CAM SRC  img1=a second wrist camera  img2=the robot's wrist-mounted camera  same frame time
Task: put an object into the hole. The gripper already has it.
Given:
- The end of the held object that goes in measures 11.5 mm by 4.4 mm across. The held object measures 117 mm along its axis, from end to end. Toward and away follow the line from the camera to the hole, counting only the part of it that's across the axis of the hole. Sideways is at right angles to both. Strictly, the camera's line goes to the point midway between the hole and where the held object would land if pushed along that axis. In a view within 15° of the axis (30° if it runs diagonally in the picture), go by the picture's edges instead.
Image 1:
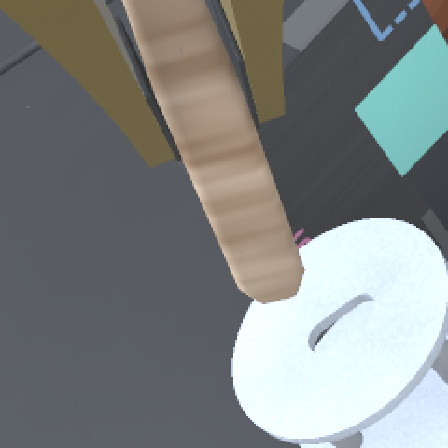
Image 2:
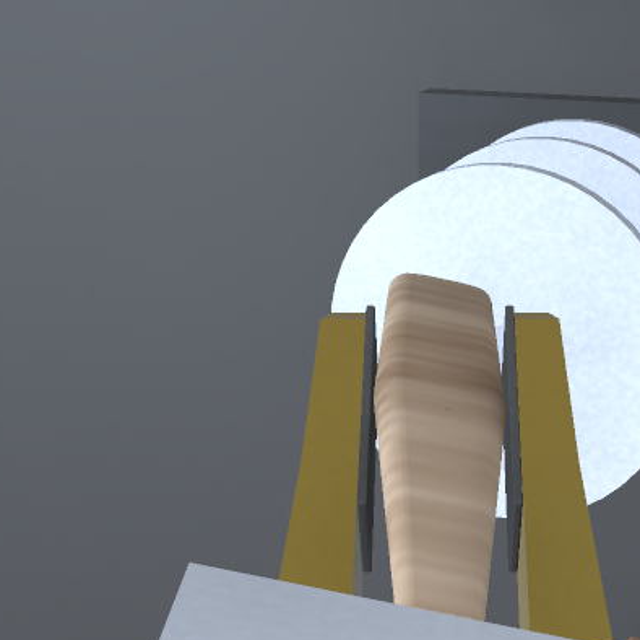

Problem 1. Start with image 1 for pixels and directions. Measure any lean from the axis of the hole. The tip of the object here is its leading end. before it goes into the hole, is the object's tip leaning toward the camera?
no

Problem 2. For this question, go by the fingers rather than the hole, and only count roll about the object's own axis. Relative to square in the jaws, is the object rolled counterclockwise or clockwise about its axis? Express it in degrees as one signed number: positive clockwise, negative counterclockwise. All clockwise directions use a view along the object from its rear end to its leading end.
12

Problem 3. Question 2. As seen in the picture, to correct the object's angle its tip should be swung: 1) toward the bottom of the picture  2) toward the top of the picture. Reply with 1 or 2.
2

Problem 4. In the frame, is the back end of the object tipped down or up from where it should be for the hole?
up

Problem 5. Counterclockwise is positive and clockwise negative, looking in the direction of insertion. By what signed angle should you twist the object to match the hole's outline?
+12°

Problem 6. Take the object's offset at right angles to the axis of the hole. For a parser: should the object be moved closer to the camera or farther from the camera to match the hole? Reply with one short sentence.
It should be moved closer to the camera.

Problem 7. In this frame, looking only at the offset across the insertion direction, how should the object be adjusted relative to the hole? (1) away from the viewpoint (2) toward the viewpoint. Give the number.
2
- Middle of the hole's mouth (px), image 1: (341, 323)
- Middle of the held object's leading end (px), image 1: (278, 295)
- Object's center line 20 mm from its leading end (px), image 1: (240, 198)
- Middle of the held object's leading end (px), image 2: (440, 289)
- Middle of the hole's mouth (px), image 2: (509, 353)
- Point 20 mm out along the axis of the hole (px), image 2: (452, 411)
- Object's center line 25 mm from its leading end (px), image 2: (440, 357)
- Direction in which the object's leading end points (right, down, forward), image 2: [0.00, -0.20, 0.98]
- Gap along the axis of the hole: 5.6 mm
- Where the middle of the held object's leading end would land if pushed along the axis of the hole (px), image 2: (456, 277)
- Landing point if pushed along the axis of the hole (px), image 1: (296, 313)

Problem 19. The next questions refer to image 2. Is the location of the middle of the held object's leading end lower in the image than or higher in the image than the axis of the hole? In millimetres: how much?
Higher, 8.5 mm

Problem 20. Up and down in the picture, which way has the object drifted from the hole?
Up

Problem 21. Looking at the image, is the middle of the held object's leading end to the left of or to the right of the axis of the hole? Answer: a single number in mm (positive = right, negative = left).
-6.4

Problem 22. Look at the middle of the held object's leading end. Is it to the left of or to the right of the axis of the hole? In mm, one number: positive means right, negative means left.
-6.4
